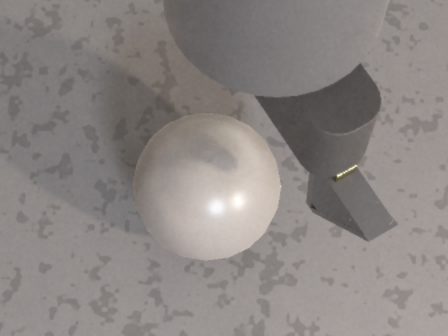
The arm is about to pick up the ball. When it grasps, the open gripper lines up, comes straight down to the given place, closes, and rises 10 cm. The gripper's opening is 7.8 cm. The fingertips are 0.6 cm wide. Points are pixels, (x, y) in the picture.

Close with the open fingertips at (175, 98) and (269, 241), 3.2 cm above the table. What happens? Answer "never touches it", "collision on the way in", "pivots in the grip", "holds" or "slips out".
holds
